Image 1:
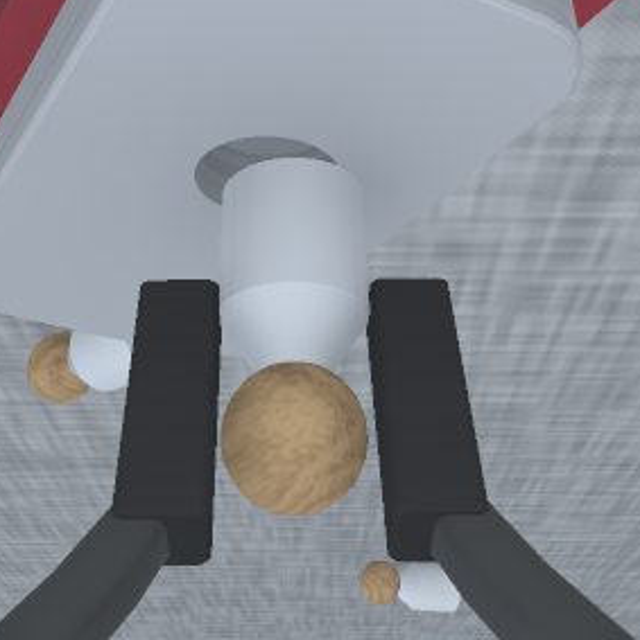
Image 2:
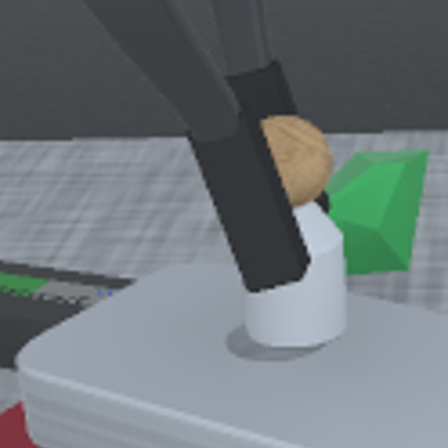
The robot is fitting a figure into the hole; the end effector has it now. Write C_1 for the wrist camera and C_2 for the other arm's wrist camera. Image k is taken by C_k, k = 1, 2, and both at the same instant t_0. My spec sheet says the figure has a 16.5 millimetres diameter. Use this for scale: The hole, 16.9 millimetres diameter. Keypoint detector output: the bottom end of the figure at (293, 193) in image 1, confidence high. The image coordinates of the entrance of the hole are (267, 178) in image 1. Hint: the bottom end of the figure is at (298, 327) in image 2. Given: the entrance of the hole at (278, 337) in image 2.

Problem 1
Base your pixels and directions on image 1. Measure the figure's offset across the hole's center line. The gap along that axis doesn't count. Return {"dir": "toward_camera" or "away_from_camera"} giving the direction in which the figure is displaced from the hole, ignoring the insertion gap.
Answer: {"dir": "away_from_camera"}
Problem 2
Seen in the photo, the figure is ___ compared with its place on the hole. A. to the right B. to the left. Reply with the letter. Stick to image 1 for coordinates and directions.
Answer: A
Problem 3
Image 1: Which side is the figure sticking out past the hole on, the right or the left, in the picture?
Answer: right
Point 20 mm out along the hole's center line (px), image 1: (263, 341)
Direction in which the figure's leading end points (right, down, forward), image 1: [0.00, -0.80, 0.60]
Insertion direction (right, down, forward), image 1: [0.01, -0.80, 0.60]
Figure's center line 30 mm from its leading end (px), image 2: (284, 155)
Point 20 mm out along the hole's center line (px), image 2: (268, 224)
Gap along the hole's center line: 0.2 mm
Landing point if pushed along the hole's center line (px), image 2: (298, 329)
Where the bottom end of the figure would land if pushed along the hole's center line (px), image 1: (293, 191)
